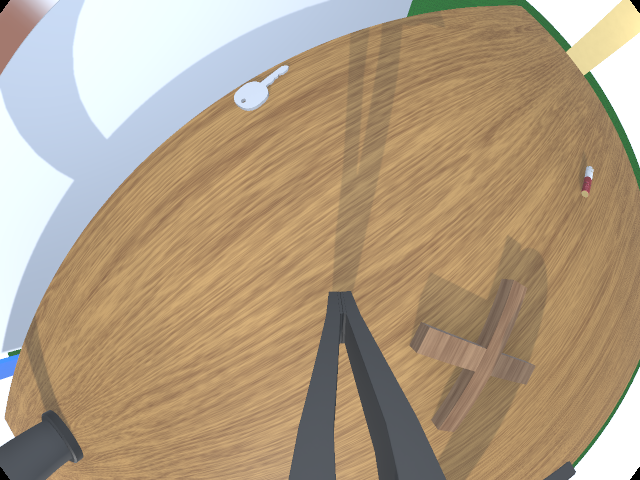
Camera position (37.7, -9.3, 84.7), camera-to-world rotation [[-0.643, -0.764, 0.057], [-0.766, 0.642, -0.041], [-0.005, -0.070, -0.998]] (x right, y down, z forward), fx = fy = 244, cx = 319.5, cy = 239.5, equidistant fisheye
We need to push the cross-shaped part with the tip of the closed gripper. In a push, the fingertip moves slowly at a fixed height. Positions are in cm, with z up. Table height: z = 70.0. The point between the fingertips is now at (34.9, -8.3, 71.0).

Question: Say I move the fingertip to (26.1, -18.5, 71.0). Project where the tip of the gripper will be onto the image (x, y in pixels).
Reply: (519, 293)

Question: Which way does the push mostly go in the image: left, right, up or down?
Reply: right

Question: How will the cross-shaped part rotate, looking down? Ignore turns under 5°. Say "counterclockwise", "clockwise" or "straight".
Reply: clockwise

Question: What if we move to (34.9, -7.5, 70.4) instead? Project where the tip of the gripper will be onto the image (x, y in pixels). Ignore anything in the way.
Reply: (328, 312)

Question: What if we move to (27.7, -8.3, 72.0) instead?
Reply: (414, 391)
